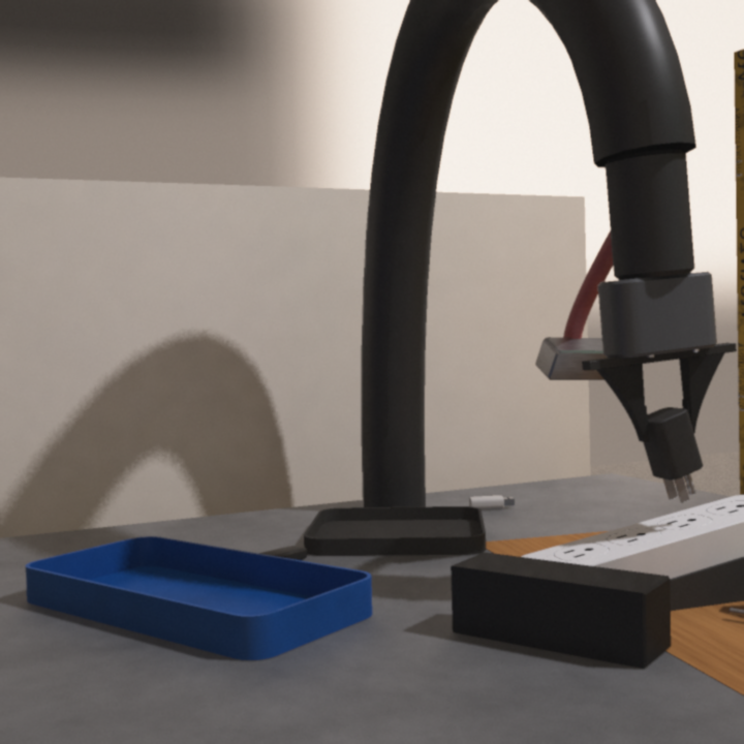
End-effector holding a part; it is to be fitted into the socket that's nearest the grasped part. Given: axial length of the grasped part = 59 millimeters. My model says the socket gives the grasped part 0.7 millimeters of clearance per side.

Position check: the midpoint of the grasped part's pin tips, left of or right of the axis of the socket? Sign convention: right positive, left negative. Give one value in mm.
3.2
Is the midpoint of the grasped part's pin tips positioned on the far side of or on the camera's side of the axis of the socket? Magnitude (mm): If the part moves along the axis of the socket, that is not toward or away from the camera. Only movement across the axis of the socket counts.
Hard to tell from this view: probably between 8.0 mm to the camera's side and 2.0 mm to the far side. I'd look again from closer, or from another side.
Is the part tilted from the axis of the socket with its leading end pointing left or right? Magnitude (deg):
right, 7°
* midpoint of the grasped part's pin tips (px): x=685, y=497
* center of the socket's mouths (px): x=684, y=522
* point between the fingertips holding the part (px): x=667, y=438
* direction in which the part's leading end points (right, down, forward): [0.31, 0.94, 0.12]
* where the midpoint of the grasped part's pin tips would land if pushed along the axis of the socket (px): x=689, y=523
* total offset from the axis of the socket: 5.5 mm
